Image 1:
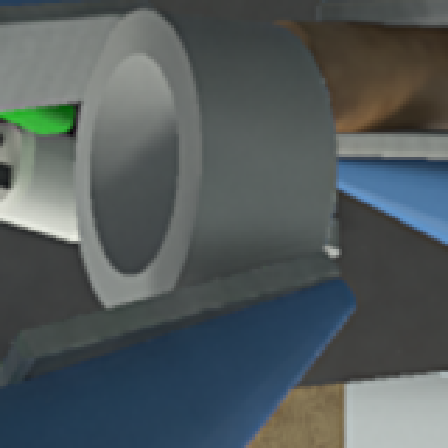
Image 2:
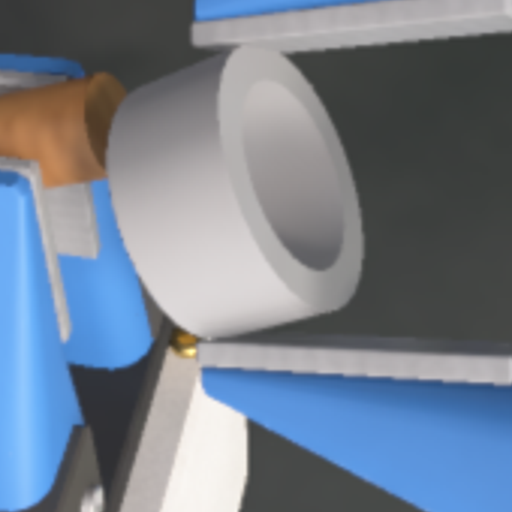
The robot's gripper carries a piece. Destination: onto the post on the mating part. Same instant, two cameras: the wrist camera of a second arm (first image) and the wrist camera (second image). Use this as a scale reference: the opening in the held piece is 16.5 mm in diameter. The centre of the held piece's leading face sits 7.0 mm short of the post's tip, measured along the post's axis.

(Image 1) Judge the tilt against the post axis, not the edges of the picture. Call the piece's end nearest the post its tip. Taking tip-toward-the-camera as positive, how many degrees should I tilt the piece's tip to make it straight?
-9.5 degrees
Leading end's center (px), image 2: [184, 212]
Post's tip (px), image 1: [282, 77]
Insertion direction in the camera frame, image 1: [0.82, 0.00, 0.57]
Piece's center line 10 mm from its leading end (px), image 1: [141, 164]
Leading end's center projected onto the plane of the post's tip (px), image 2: [114, 221]
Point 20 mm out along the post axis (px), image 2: [321, 86]
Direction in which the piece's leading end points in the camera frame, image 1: [0.90, 0.07, 0.43]

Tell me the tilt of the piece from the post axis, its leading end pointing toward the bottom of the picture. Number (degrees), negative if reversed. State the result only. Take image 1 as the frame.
4.3

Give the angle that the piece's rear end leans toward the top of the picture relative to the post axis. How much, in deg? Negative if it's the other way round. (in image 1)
4.3
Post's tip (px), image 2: [111, 125]
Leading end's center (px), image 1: [257, 169]

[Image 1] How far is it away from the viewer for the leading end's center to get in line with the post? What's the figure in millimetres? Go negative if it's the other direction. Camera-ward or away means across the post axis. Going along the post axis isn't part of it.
4.9

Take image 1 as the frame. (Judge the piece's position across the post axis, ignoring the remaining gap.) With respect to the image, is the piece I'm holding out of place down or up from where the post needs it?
down

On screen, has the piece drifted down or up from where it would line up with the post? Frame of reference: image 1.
Down
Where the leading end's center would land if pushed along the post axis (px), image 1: [324, 166]

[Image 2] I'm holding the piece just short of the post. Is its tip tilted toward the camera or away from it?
Away from the camera.
